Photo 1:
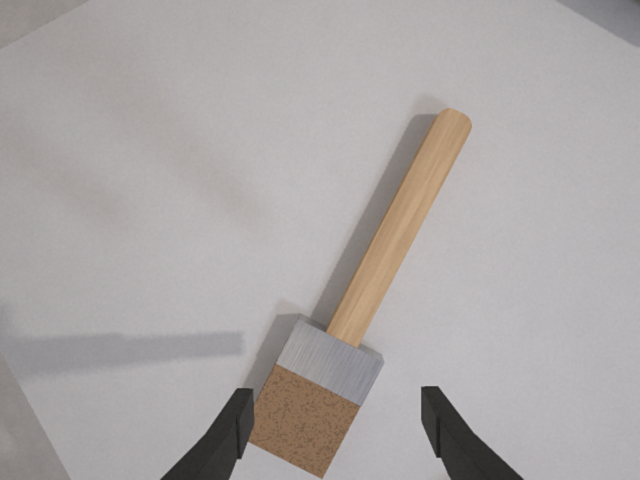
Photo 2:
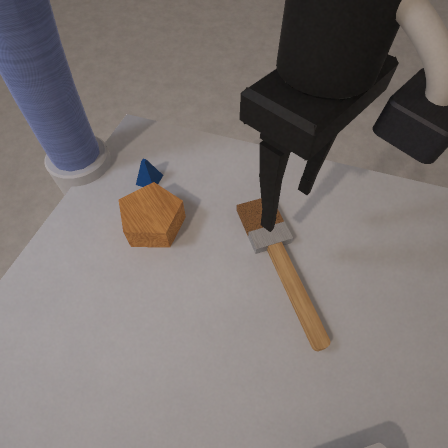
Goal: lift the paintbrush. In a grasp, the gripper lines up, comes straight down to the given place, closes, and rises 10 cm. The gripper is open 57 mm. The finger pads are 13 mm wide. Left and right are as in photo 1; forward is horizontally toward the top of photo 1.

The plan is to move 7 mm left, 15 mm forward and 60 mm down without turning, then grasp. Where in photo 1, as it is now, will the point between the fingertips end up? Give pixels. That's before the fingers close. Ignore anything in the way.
(321, 316)

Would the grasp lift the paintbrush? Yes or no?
No

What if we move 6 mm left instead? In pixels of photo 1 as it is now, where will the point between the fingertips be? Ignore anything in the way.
(320, 404)

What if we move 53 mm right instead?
(494, 407)

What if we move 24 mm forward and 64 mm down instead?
(335, 296)

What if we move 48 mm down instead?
(335, 356)

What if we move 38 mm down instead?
(336, 364)
